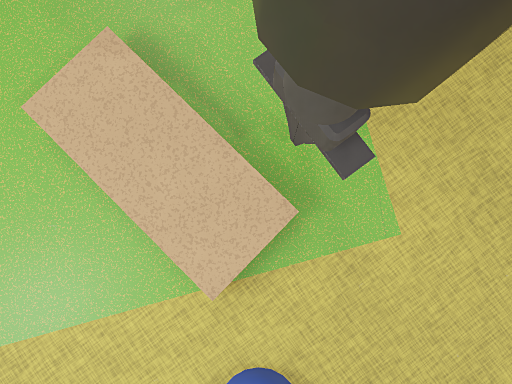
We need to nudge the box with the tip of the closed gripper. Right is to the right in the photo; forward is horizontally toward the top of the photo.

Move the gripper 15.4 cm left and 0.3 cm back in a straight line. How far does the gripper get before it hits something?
About 5.2 cm
